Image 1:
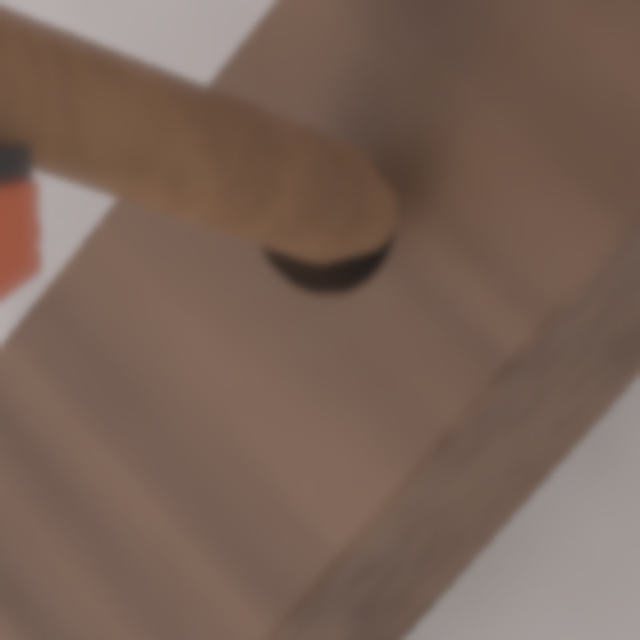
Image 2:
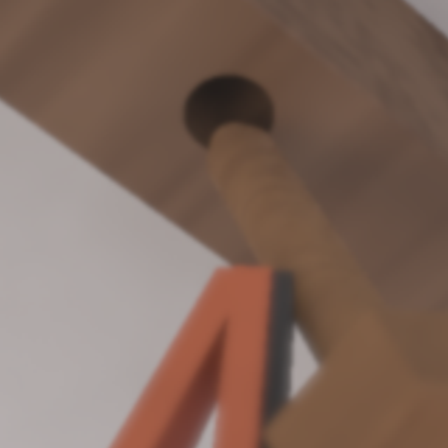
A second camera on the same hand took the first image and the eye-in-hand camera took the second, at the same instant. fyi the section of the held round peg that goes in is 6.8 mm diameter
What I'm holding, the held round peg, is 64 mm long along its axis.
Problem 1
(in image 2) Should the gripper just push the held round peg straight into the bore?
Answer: Not yet. Swing the held round peg's back end 13.5 deg left and 8.6 deg away from the camera, pivoting on its leading end. Shift the held round peg 3 mm towards the camera. Then slide it straight in.
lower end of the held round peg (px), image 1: [364, 214]
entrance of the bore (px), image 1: [324, 217]
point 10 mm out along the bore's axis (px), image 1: [245, 227]
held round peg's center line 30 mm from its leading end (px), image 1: [33, 94]
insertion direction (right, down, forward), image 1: [0.53, 0.08, 0.84]
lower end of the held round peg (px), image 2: [232, 144]
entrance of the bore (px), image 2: [229, 114]
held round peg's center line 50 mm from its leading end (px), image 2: [399, 409]
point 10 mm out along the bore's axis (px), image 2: [228, 170]
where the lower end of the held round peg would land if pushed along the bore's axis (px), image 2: [232, 140]
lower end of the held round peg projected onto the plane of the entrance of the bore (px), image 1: [370, 213]

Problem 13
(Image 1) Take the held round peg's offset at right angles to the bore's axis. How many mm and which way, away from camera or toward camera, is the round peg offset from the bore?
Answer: 3 mm toward the camera.

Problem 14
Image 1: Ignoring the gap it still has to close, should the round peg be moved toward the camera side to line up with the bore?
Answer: No
